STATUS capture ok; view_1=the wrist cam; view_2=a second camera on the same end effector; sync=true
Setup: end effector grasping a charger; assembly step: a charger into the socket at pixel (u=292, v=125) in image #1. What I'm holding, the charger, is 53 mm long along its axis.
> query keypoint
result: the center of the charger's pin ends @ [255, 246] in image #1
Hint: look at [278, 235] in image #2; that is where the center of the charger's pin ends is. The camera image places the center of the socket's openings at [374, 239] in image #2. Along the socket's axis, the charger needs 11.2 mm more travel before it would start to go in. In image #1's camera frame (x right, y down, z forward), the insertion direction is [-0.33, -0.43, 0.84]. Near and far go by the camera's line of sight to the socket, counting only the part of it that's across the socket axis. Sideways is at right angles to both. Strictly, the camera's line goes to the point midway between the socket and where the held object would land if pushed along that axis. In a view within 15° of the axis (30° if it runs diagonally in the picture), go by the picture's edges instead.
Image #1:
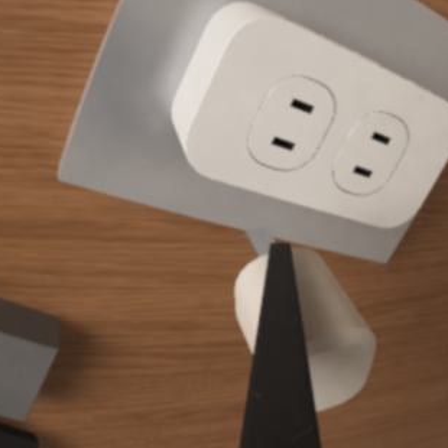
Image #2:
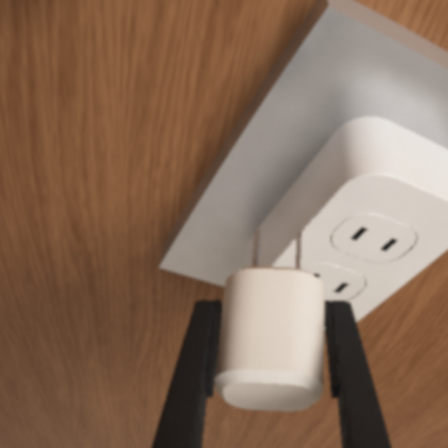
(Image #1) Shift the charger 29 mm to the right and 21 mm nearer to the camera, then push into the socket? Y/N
No. Tilt the charger's rear end 3° nearer to the camera, pivoting on its tip. Turn it 27° clockwise, as seen from its rear end. Then make that move, and push it straight in.
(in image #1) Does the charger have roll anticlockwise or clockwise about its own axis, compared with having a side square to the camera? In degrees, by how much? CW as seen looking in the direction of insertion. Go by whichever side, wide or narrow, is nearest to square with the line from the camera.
clockwise, 21°
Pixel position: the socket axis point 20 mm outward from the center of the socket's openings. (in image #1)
[319, 153]
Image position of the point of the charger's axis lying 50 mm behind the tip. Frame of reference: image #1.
[324, 372]
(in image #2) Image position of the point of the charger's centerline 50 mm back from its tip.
[269, 387]
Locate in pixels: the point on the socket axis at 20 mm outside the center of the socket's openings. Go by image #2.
[378, 288]
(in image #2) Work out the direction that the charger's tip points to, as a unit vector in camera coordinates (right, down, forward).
[0.03, -0.83, 0.56]
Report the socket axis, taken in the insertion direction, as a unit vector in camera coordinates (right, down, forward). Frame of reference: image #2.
[-0.01, -0.82, 0.58]
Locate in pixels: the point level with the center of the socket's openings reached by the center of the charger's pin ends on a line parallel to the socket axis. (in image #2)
[279, 208]
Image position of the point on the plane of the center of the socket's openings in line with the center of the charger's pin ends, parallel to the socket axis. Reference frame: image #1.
[245, 226]
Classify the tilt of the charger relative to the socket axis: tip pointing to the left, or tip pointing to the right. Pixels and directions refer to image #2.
right
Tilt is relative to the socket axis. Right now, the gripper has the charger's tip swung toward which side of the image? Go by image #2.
Right
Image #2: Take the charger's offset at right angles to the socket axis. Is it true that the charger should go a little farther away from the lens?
Yes
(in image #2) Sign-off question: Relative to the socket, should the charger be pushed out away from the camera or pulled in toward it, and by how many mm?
Out away from the camera, 19 mm
